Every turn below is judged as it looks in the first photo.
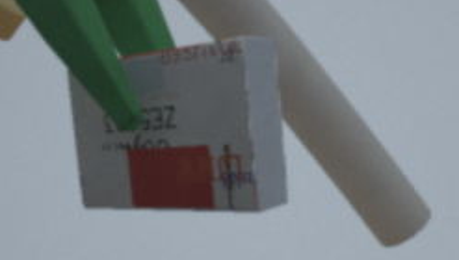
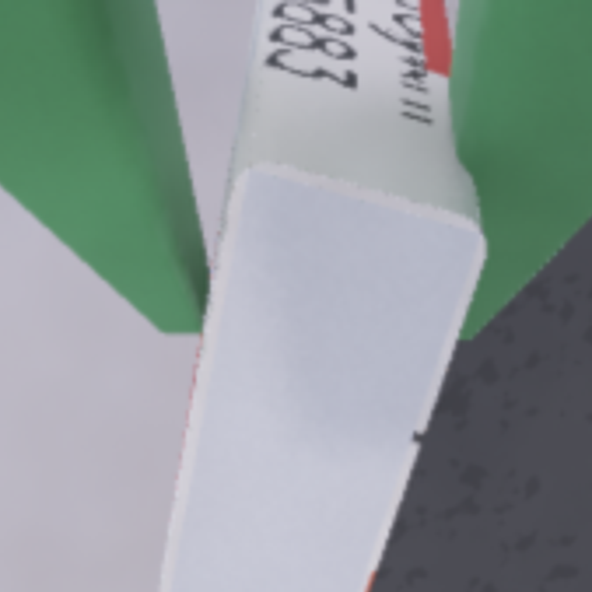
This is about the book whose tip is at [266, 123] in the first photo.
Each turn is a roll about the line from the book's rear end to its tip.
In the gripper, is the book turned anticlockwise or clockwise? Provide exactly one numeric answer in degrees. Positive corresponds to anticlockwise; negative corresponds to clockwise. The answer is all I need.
14
